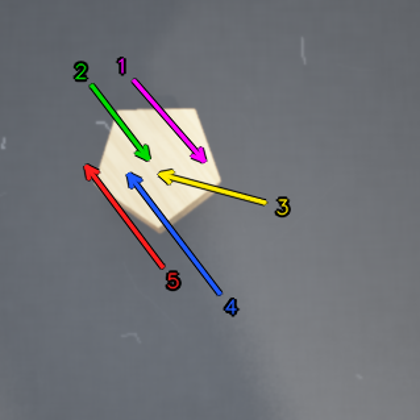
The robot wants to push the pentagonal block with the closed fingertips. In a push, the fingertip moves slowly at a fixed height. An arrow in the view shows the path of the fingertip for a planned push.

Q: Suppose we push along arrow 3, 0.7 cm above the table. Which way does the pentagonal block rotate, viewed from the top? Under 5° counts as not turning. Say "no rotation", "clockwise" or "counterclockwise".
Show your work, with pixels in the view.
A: The push goes from [264, 202] to [160, 174].
In the view, it goes mostly left.
The center of mass is at [158, 169].
The push's line passes through the center of mass.
Pushing left, through the center of mass, slides it with almost no turn.
Answer: no rotation
